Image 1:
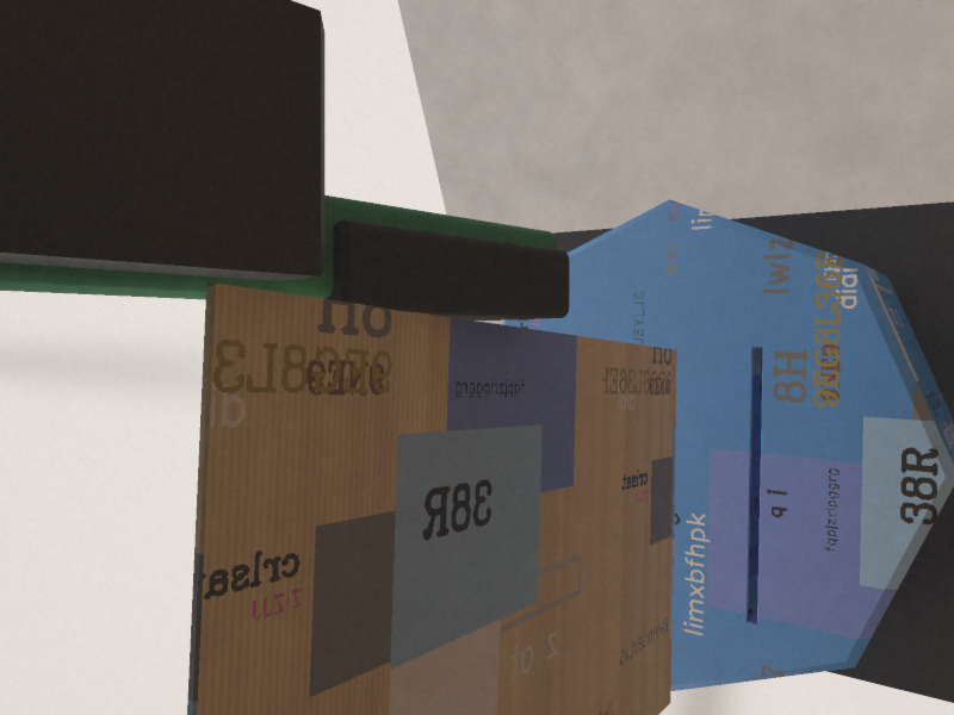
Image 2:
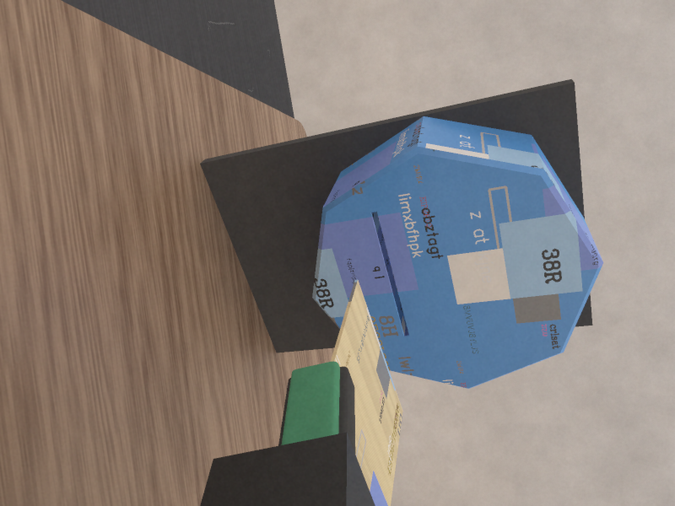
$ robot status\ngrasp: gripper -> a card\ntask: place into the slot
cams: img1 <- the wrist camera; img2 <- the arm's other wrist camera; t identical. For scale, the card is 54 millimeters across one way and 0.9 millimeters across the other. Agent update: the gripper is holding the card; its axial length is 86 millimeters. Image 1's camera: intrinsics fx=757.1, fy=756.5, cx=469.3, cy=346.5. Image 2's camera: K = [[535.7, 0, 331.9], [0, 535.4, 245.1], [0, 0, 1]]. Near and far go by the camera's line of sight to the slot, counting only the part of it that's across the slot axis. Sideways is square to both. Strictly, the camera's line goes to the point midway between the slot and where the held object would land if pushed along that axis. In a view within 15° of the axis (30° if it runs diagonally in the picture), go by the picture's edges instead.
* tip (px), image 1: (671, 524)
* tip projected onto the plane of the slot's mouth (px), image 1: (747, 484)

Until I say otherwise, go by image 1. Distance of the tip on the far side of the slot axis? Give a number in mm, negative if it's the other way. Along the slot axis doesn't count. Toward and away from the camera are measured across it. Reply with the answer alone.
1

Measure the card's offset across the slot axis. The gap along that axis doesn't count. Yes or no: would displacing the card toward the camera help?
Yes

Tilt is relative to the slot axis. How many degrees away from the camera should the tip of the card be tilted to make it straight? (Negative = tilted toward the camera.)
-2.8°

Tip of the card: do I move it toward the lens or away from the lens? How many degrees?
Toward the lens, 2.8°
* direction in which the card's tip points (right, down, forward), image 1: [0.56, 0.05, 0.82]
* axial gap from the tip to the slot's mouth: 41 mm
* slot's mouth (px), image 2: (391, 277)
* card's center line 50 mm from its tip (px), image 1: (500, 594)
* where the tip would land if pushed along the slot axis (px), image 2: (394, 277)
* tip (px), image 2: (380, 349)
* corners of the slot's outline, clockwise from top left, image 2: (371, 214), (376, 213), (408, 334), (404, 335)
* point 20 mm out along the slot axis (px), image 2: (384, 309)
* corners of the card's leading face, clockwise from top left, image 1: (671, 359), (677, 359), (671, 693), (665, 691)

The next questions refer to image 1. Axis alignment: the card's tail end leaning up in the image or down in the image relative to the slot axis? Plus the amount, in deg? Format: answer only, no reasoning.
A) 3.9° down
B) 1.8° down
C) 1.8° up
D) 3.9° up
C

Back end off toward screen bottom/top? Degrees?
Toward screen top, 1.8°

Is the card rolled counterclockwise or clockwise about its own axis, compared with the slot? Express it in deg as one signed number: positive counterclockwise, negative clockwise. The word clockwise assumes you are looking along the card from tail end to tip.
1.1
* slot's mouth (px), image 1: (754, 485)

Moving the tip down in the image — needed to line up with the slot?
yes

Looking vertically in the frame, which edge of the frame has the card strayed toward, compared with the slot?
The top edge
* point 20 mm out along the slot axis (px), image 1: (723, 502)

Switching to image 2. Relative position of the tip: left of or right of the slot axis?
right

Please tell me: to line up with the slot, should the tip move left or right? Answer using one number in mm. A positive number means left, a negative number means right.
1
